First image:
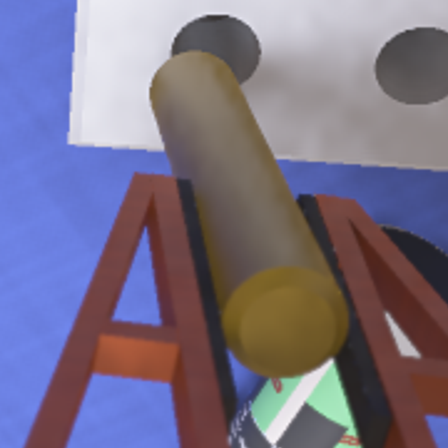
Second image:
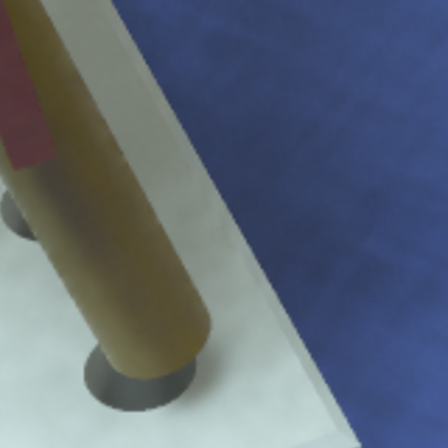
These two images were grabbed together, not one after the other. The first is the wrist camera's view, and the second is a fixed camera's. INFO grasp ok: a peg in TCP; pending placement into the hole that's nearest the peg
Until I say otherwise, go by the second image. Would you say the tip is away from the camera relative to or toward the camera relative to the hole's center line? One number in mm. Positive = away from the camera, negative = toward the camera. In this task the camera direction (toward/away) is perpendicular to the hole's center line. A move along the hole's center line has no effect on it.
-2.4
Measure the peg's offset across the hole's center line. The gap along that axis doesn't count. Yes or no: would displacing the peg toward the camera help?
No
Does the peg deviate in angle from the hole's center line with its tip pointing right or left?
Right
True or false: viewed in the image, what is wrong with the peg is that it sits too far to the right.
True
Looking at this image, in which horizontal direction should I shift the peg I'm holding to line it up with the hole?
To the left.
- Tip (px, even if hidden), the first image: (191, 89)
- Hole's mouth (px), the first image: (215, 53)
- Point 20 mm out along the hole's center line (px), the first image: (223, 138)
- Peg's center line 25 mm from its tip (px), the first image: (221, 164)
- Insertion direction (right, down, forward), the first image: [0.12, -0.49, 0.87]
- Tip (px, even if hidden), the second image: (163, 343)
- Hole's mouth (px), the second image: (140, 368)
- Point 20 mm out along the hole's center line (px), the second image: (109, 230)
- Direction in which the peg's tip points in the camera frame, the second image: [0.22, 0.57, 0.79]
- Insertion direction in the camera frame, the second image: [0.00, 0.60, 0.80]
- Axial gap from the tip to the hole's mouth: 5.6 mm
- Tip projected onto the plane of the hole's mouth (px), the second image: (171, 381)
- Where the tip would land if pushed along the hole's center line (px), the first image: (190, 66)
